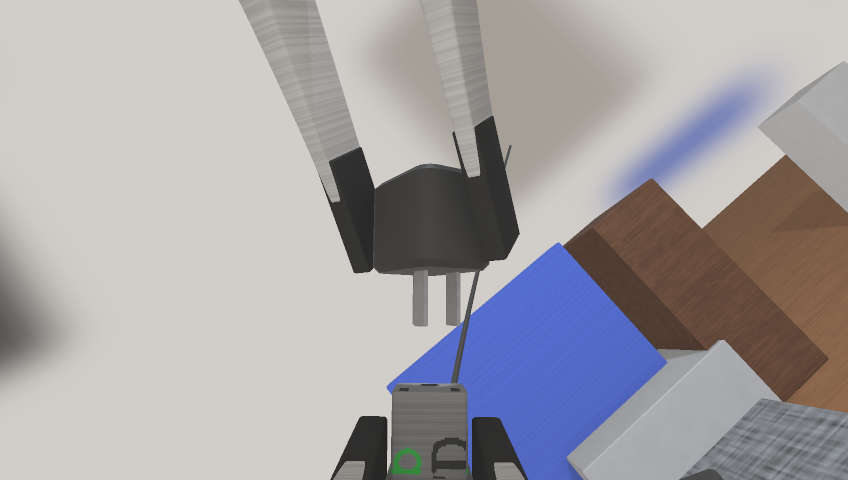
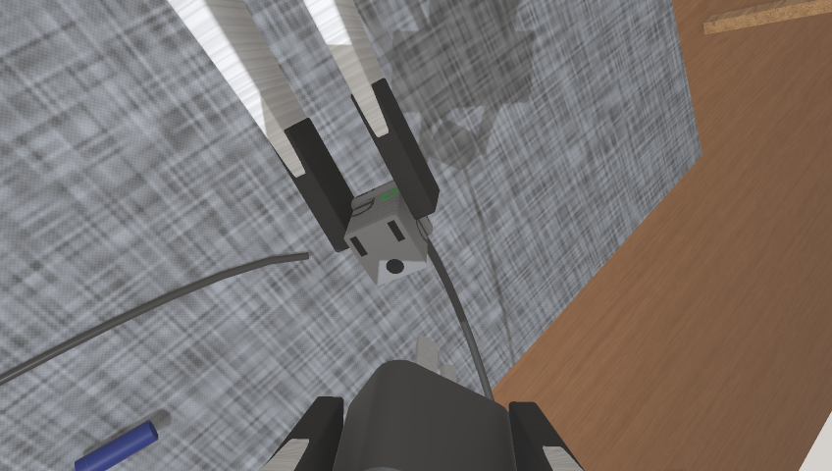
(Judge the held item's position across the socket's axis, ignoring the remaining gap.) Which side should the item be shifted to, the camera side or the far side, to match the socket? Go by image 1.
The camera side, 31 mm.
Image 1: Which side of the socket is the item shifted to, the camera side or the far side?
The far side, 31 mm.
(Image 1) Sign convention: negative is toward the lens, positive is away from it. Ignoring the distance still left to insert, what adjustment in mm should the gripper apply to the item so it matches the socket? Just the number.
-31
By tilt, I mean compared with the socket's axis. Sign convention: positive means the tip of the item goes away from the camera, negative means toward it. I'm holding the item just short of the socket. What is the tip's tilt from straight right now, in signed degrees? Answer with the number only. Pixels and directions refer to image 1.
3
